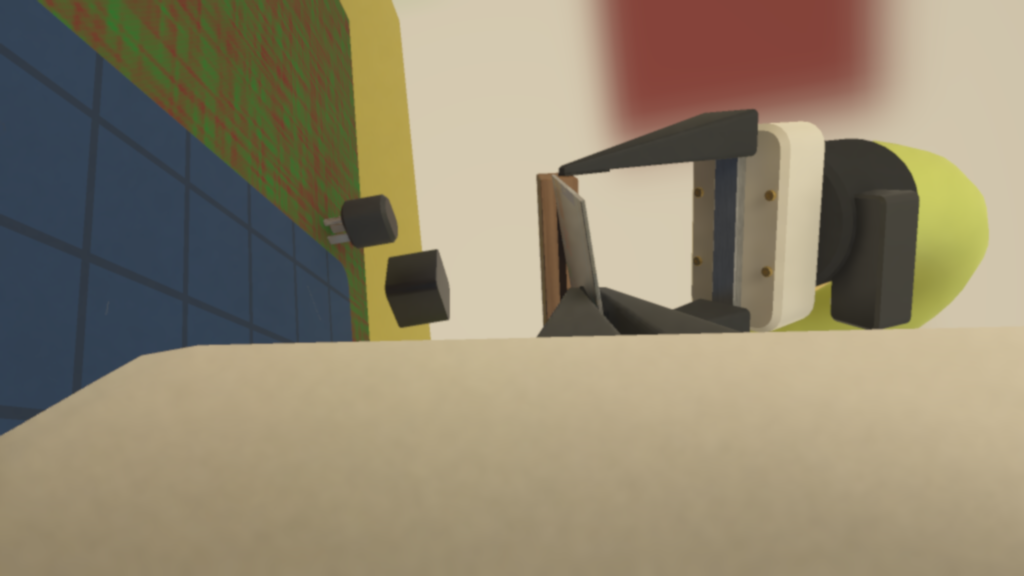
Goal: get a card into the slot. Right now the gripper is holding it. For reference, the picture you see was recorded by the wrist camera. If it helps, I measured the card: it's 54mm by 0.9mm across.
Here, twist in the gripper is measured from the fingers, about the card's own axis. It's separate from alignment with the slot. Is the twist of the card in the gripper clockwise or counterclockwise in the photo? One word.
counterclockwise
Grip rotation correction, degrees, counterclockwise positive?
-9.4°
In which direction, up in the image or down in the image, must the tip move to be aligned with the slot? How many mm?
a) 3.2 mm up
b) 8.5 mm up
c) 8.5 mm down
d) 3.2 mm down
c
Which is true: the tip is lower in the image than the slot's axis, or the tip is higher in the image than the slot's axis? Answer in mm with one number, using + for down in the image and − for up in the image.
-8.5
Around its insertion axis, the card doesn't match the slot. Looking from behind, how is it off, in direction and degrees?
Counter-clockwise by 7.6°
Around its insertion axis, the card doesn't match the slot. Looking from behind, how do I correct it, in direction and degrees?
Clockwise by 7.6°
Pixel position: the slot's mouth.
(562, 272)
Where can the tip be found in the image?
(566, 254)
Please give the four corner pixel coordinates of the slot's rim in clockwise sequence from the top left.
(555, 193), (563, 193), (569, 346), (561, 346)
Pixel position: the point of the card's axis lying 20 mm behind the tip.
(572, 266)
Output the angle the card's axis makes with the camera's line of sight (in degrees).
11.9
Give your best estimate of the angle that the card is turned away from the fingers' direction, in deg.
0.0
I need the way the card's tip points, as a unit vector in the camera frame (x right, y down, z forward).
[0.00, -0.24, 0.97]
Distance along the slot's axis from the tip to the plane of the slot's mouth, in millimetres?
Can't tell exactly when looking along the axis: roughly 0 to 17 mm. A side view would settle it.
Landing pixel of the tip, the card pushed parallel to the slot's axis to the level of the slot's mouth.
(563, 248)
